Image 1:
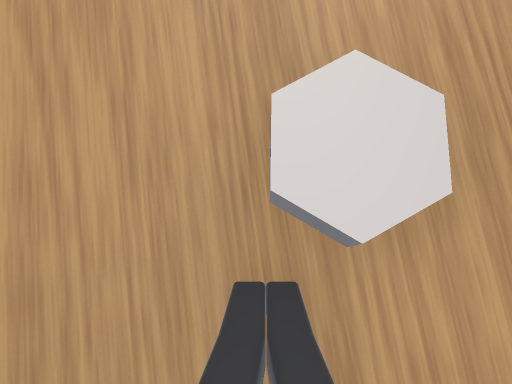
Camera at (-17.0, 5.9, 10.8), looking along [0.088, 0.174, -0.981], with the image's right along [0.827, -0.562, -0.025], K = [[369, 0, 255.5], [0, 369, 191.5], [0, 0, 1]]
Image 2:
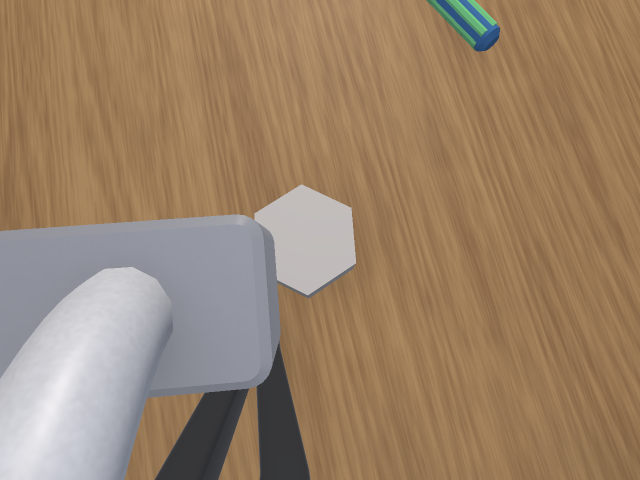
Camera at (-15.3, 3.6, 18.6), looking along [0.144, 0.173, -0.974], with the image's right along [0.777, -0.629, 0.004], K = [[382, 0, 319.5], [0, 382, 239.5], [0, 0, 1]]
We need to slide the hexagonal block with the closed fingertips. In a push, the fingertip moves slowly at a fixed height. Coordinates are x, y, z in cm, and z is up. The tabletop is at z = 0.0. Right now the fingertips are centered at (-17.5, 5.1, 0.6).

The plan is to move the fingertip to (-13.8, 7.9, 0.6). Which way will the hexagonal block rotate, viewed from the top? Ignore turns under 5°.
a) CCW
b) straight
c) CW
c
